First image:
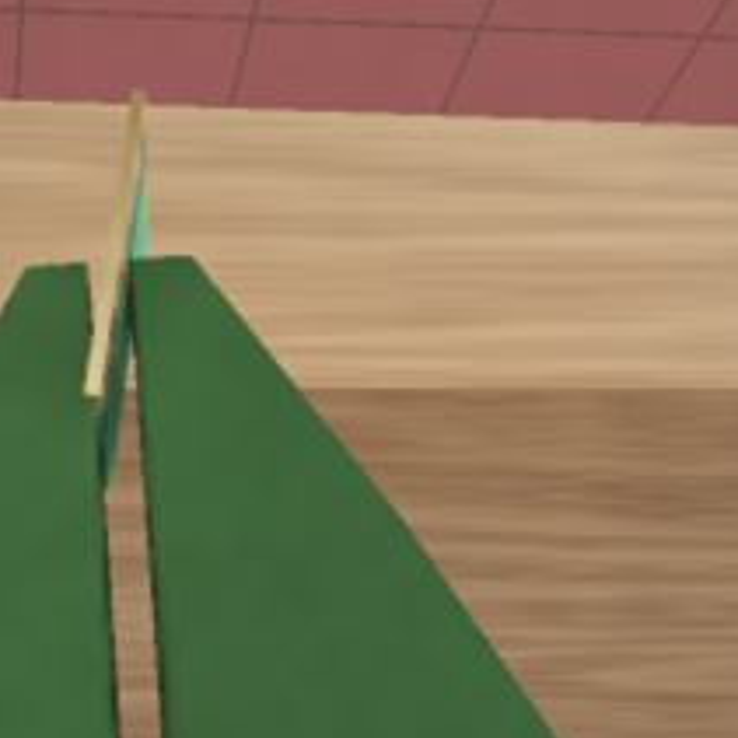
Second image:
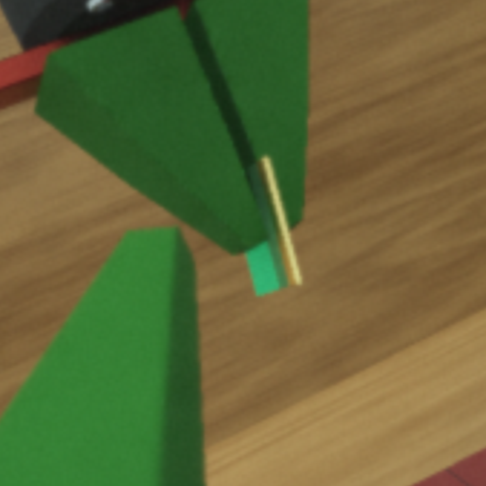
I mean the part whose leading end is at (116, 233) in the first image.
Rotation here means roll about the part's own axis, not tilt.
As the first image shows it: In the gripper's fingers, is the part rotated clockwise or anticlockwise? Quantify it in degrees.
11.5° clockwise
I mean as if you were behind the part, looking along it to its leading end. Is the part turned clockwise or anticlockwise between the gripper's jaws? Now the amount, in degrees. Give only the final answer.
11.5° anticlockwise
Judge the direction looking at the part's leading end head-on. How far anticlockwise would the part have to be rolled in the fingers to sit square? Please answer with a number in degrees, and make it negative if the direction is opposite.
11.5
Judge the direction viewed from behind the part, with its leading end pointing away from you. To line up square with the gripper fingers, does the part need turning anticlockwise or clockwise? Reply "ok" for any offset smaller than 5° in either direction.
clockwise
